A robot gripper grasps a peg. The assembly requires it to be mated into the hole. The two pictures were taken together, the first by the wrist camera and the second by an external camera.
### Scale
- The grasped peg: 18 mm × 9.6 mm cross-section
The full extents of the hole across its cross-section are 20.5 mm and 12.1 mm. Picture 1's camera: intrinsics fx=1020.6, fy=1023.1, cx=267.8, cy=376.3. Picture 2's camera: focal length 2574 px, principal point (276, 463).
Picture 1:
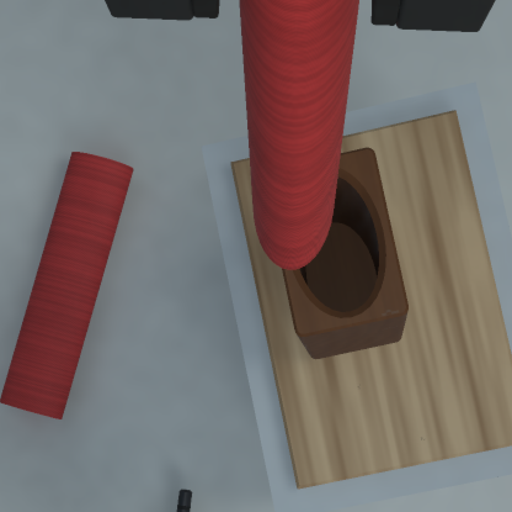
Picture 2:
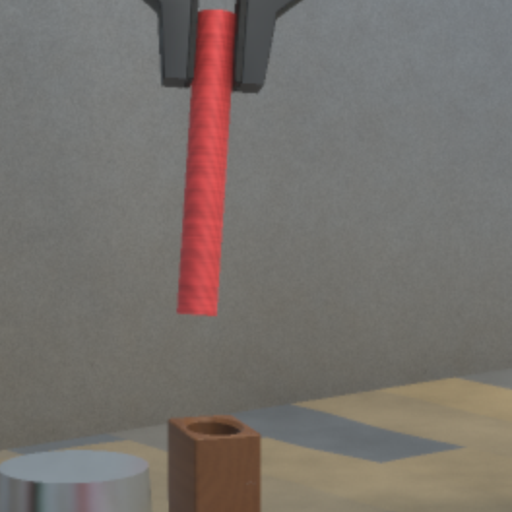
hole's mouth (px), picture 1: (335, 241)
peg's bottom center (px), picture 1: (293, 197)
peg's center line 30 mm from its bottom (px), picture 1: (297, 57)
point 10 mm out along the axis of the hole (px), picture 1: (332, 225)
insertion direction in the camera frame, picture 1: [0.10, 0.08, 0.99]
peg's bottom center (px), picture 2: (196, 314)
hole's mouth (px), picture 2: (213, 426)
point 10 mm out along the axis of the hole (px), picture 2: (213, 385)
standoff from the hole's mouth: 0.0274 m
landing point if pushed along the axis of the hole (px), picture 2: (197, 426)
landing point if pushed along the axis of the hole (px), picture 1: (308, 245)
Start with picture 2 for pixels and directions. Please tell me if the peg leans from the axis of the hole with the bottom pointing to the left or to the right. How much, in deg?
left, 4 deg
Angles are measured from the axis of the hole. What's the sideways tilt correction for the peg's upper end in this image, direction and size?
Left, 4°
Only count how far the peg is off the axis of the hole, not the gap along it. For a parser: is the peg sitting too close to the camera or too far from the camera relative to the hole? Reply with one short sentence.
It is too close to the camera.
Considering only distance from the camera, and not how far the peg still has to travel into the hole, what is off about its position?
It is too close to the camera
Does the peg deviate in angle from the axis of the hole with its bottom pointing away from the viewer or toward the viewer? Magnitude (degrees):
toward, 10 deg
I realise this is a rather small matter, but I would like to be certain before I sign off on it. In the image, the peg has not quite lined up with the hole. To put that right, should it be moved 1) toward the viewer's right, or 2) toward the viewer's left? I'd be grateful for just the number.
1
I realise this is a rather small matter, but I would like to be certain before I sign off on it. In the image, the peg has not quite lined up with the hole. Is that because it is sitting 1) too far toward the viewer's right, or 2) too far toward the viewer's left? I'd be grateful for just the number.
2
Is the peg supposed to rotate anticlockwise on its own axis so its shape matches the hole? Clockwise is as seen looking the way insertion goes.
yes
